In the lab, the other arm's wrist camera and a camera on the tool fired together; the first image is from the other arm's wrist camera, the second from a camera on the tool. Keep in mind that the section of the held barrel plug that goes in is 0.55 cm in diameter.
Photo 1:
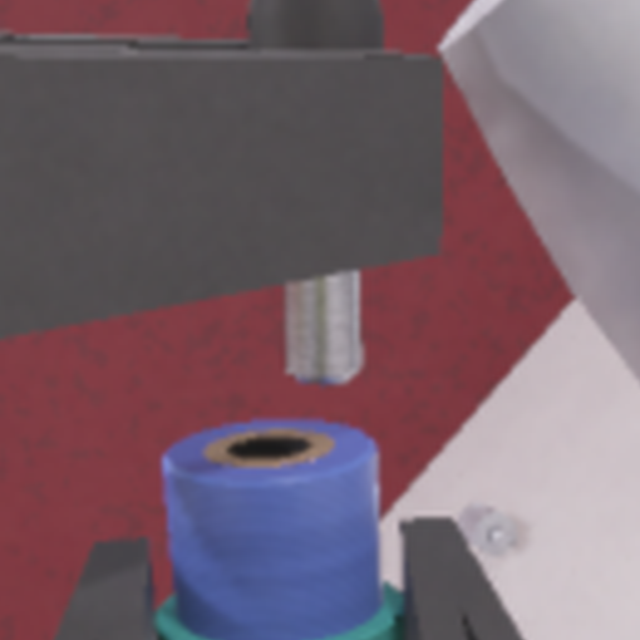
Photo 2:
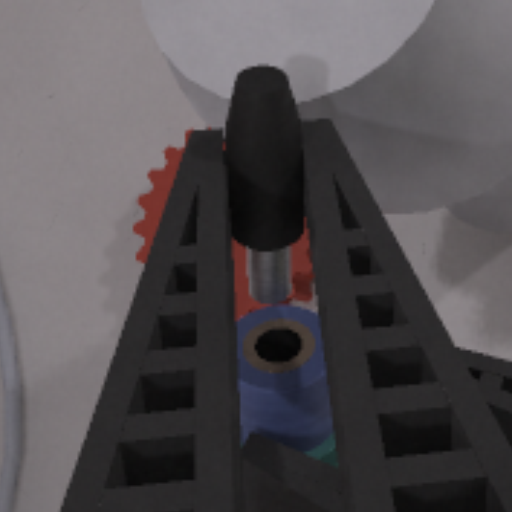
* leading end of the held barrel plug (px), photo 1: [322, 377]
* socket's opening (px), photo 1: [269, 448]
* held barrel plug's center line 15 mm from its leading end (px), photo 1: [318, 170]
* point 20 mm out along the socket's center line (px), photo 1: [250, 167]
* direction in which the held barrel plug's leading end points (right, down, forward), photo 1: [0.00, 0.95, 0.31]
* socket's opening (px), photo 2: [278, 345]
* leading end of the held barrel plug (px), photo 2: [270, 294]
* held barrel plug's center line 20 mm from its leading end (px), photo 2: [265, 168]
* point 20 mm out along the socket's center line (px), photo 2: [268, 224]
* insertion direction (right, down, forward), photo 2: [0.04, 0.85, 0.53]
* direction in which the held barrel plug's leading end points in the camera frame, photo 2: [0.00, 0.86, 0.51]
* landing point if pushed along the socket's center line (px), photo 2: [272, 317]
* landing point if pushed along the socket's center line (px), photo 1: [326, 433]
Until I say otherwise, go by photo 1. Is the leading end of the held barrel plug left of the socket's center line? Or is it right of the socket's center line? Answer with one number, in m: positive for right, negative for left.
+0.004
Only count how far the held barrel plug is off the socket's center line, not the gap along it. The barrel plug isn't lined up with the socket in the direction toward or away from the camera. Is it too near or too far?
Too far
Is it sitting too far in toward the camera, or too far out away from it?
Too far out away from it
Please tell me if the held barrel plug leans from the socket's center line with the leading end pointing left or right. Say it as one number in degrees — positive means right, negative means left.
-2
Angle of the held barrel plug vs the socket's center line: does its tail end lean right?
yes
